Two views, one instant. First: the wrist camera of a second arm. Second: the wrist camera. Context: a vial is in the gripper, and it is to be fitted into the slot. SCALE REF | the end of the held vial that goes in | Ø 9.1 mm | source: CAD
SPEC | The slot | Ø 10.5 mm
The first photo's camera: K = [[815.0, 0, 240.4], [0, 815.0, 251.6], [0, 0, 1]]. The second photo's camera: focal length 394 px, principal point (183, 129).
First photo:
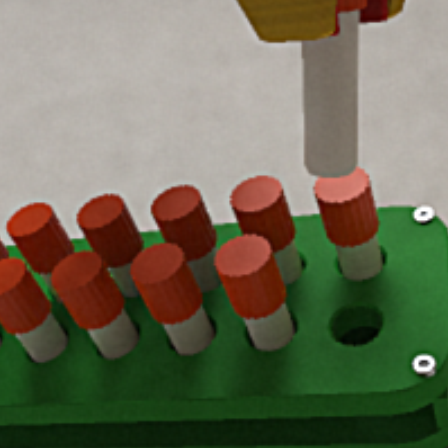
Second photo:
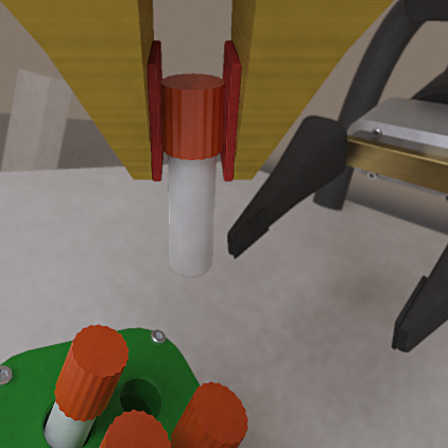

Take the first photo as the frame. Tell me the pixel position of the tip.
(331, 169)
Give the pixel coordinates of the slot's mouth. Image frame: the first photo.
(356, 323)
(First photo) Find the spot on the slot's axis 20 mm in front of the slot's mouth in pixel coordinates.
(336, 255)
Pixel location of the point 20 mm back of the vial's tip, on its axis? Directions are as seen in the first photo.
(330, 52)
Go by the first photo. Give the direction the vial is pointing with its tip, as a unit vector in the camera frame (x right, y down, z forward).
[0.05, 0.90, 0.44]
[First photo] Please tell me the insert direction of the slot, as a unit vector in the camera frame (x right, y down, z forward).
[0.27, 0.70, 0.66]
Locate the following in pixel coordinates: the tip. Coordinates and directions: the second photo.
(191, 264)
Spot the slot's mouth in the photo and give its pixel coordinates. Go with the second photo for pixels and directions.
(141, 397)
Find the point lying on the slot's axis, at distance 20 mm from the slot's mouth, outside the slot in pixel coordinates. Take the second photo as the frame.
(171, 338)
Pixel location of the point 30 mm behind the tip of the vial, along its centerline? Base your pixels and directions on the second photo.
(192, 132)
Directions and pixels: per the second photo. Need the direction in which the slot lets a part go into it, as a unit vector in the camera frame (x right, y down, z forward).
[-0.36, 0.88, 0.31]
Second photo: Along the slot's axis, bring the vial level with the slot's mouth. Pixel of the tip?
(131, 389)
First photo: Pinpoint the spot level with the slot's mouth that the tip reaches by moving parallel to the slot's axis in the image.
(369, 316)
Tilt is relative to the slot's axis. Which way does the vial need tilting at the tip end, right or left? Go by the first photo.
Right
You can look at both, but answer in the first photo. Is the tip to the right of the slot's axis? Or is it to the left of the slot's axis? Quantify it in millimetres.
Right, 3 mm
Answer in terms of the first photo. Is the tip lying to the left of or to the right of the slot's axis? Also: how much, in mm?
Right, 3 mm
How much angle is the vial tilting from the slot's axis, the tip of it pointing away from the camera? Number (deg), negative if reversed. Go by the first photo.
-17
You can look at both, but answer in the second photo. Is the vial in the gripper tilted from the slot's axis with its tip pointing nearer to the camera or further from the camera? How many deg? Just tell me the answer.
Further, 9°
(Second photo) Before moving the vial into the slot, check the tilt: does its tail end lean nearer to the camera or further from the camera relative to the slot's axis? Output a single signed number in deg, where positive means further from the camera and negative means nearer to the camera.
-9
